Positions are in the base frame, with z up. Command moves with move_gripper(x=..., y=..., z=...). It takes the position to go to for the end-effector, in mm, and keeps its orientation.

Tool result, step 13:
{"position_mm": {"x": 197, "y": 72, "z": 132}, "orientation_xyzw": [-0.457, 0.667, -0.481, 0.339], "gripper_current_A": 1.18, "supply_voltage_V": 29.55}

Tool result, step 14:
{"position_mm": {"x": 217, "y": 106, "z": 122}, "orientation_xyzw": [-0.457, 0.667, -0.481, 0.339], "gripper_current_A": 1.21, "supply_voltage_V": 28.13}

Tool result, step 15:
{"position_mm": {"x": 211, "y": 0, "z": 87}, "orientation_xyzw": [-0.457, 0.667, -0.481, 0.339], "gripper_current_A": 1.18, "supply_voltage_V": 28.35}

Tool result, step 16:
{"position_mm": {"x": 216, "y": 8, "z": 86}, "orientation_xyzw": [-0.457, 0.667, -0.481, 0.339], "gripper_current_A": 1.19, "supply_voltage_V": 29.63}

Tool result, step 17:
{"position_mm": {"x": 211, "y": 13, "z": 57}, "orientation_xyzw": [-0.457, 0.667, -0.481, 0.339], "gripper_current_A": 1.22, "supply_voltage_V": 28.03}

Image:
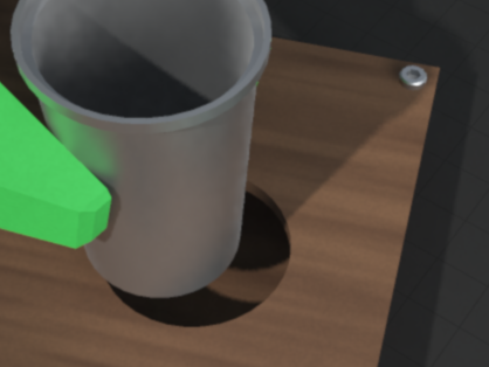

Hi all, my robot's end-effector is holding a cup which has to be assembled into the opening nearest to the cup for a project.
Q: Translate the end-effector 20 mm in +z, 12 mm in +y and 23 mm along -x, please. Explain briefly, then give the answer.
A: Now at {"x": 211, "y": 13, "z": 57}
Move by {"x": -23, "y": 12, "z": 20}
x: 211 - 23 = 188
y: 13 + 12 = 25
z: 57 + 20 = 77
So: move_gripper(x=188, y=25, z=77)
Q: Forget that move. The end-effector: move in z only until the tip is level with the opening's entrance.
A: move_gripper(x=211, y=13, z=52)
